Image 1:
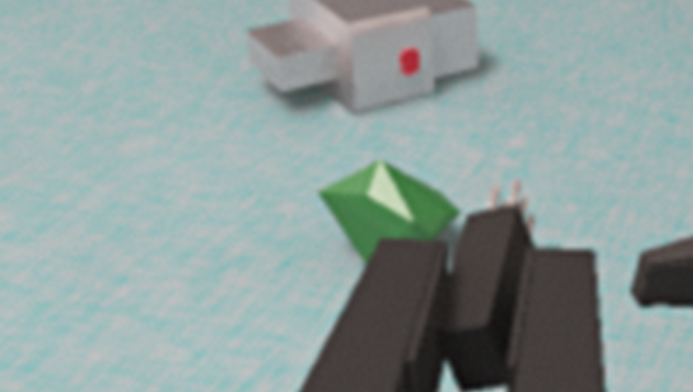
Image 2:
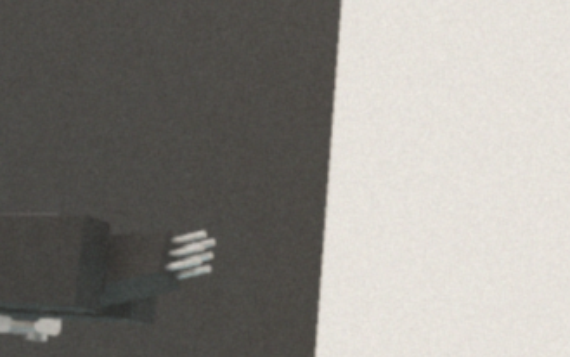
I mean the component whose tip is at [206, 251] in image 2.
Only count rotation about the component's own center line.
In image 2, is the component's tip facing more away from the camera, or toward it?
Toward
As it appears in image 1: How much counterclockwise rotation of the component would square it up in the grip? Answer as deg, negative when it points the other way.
-20.6
